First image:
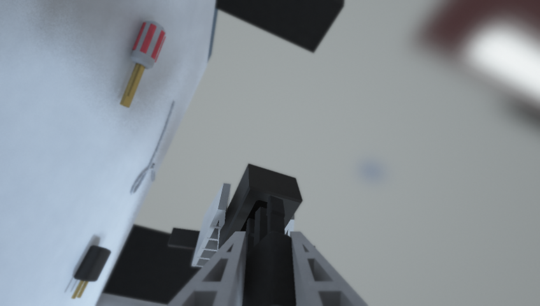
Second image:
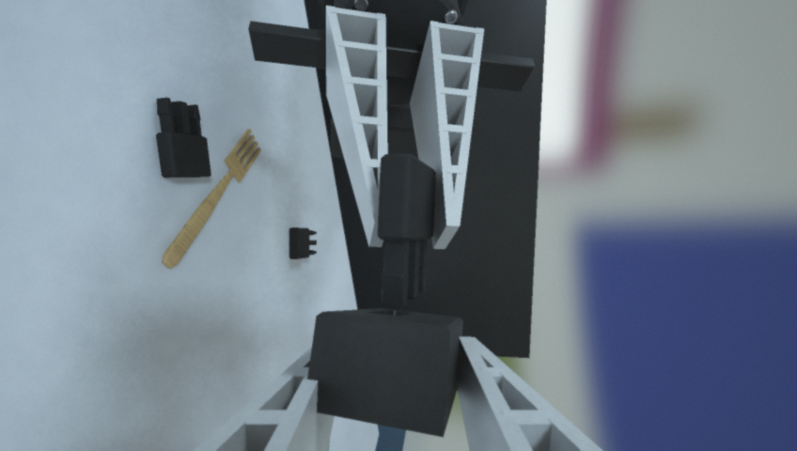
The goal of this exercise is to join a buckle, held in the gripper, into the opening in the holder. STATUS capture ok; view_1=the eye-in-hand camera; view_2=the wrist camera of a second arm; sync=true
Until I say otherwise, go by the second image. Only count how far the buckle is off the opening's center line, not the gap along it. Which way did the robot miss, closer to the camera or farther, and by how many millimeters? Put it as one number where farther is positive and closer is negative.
+10.5 mm
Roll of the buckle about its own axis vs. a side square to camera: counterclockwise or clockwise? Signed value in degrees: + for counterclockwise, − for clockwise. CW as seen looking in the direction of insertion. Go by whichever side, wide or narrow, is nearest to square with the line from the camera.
-18.1
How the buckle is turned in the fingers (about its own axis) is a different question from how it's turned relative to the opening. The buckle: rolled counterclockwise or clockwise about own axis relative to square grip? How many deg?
Clockwise, 29.6°
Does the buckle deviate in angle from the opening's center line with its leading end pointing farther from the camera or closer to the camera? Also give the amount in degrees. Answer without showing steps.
Farther, 11.2°
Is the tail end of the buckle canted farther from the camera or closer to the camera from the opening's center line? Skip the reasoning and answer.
Closer
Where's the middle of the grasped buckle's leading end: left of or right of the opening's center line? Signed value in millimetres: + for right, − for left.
2.5
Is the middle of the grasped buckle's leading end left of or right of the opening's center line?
Right
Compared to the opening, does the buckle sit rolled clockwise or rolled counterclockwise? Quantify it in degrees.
Clockwise, 5.8°
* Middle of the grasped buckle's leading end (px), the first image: [264, 210]
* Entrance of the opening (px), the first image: [254, 220]
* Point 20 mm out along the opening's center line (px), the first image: [256, 257]
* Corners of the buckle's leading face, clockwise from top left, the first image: [270, 195], [283, 200], [259, 224], [246, 220]
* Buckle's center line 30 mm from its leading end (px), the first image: [263, 284]
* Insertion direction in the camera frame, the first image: [-0.09, -0.51, 0.85]
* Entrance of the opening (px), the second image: [394, 312]
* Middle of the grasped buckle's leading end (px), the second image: [405, 297]
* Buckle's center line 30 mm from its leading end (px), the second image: [409, 195]
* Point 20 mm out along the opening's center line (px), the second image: [401, 238]
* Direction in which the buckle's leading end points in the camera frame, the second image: [-0.04, 1.00, 0.00]
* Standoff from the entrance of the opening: 4.2 mm
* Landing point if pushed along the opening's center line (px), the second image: [403, 311]
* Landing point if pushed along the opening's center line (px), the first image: [263, 204]
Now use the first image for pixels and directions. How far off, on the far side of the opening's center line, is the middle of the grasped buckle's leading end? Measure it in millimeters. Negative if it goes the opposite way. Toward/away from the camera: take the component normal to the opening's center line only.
-9.7
